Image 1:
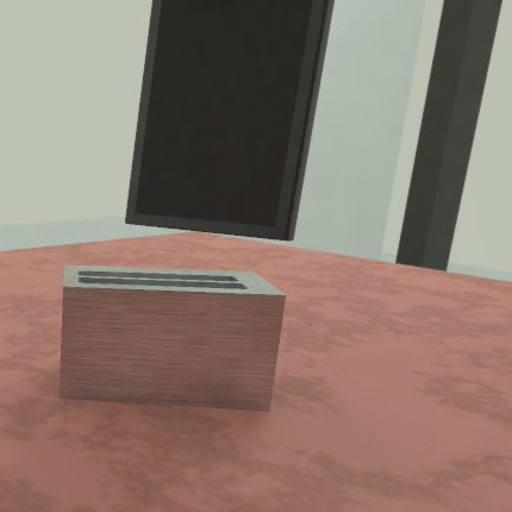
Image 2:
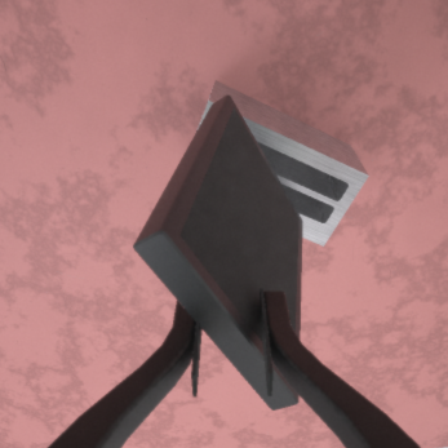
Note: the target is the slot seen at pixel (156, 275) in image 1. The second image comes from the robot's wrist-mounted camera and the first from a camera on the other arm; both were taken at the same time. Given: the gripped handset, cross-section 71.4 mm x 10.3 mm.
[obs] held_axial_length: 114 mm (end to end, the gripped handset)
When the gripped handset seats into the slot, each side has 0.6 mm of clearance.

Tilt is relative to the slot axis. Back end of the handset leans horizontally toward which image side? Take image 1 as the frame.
Right
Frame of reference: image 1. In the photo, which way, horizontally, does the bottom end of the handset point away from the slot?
Left
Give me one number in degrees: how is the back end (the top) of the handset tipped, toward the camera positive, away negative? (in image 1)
-6°
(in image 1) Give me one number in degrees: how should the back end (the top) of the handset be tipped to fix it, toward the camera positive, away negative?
+6°
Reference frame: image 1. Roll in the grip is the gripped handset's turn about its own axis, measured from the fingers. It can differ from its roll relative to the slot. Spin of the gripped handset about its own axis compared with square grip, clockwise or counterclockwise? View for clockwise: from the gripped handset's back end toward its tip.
Counterclockwise
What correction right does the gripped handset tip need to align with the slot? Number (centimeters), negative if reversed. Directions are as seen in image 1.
-1.83
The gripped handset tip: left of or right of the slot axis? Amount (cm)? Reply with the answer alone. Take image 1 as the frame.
Right, 1.83 cm
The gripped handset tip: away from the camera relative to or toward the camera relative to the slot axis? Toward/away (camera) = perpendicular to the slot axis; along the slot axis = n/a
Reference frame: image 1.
Toward
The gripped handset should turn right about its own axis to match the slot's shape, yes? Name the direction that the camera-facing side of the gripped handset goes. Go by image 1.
Yes
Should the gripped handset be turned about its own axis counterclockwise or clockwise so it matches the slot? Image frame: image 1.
Counterclockwise
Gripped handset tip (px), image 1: (202, 231)
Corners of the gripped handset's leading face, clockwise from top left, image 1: (125, 223), (134, 224), (292, 241), (285, 240)
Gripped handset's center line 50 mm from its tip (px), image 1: (220, 111)
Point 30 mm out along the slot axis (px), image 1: (161, 211)
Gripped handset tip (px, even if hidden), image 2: (260, 168)
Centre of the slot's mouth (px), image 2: (272, 190)
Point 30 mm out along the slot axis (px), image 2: (275, 214)
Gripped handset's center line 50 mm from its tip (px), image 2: (249, 220)
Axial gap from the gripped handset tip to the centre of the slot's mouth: 2.36 cm
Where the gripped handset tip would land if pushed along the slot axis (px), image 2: (259, 152)
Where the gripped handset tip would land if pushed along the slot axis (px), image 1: (197, 285)
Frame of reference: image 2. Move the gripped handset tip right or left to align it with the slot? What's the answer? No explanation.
Right
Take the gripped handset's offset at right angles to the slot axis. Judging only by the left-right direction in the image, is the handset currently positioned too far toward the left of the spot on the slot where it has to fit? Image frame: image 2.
Yes
